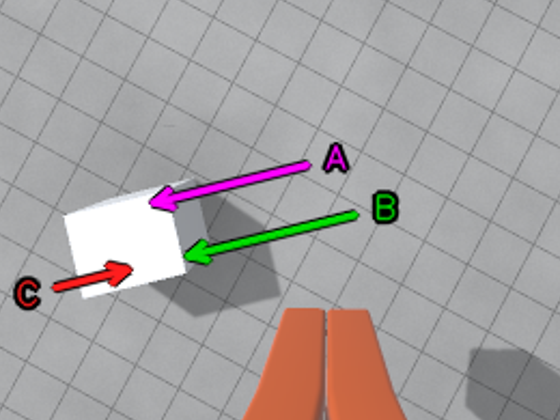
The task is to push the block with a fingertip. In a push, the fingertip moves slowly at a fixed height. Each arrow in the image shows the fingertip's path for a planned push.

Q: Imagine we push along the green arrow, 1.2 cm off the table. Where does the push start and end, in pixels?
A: From (354, 215) to (188, 255)

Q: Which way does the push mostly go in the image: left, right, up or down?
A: left

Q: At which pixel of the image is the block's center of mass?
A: (143, 232)

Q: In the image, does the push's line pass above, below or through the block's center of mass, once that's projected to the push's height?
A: Below it

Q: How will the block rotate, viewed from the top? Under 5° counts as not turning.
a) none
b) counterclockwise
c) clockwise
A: c
